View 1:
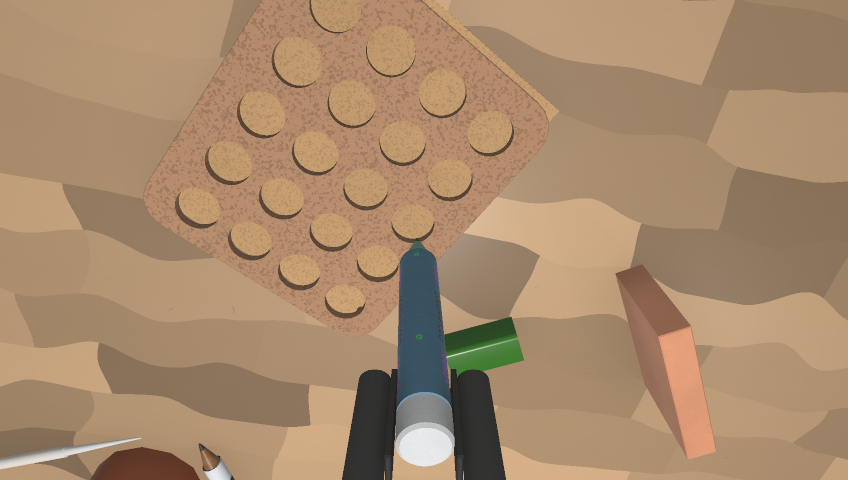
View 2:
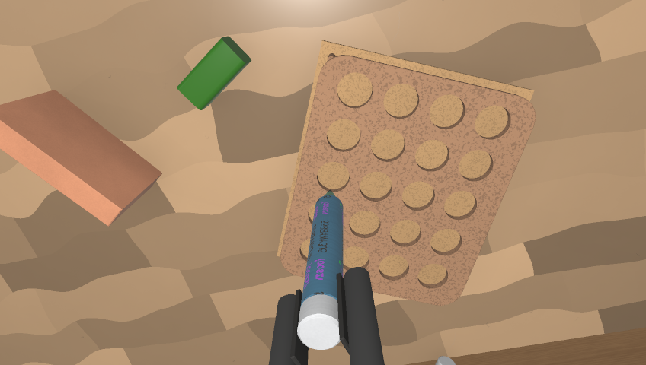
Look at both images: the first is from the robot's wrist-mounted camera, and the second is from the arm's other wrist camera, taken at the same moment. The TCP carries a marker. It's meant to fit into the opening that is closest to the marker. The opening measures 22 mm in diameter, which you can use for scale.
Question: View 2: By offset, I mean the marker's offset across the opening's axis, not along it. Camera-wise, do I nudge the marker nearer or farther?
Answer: nearer
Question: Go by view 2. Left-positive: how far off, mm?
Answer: 1.3 mm
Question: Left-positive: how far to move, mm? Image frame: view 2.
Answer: -1.3 mm
